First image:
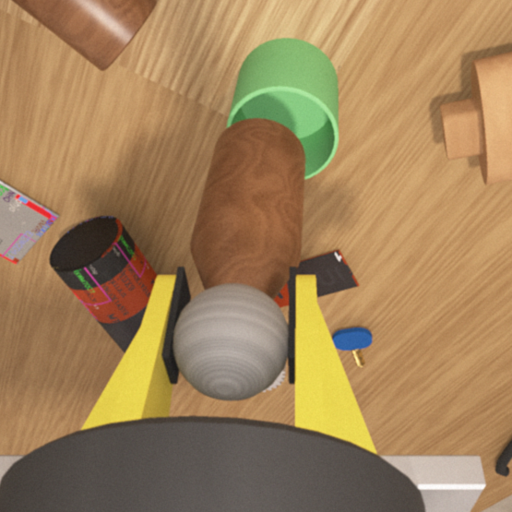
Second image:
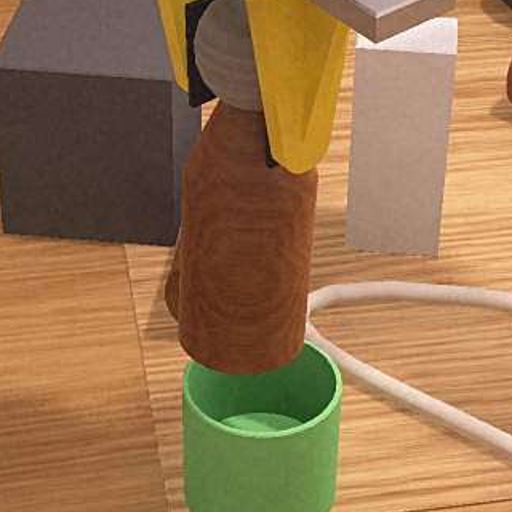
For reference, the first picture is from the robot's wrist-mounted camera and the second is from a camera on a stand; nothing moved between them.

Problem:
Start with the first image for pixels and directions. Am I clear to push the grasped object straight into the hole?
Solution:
Not yet. Tilt the grasped object's tail end 2.4° away from the camera, pivoting on its leading end. Move the grasped object 6.0 mm right and 2.0 mm toward the camera. Then guide it straight in.
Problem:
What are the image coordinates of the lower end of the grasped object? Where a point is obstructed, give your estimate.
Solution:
(260, 158)
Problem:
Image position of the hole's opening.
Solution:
(282, 138)
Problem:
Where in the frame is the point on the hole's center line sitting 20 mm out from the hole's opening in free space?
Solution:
(277, 176)
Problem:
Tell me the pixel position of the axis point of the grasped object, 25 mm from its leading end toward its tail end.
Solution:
(252, 208)
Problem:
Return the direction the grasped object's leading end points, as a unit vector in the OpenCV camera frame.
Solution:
[0.03, -0.67, 0.74]
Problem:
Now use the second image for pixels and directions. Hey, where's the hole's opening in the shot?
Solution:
(262, 380)
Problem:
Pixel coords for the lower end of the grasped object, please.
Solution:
(241, 335)
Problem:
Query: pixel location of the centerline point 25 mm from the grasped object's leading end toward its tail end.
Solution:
(246, 243)
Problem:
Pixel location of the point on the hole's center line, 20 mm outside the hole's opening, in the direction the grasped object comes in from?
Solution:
(263, 310)
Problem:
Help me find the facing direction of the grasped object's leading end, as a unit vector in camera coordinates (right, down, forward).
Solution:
[-0.07, 0.83, 0.55]
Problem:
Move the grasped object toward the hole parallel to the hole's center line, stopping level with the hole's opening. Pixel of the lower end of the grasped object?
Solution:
(241, 368)
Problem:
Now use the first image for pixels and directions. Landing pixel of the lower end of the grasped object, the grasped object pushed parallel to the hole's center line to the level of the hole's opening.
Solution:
(262, 141)
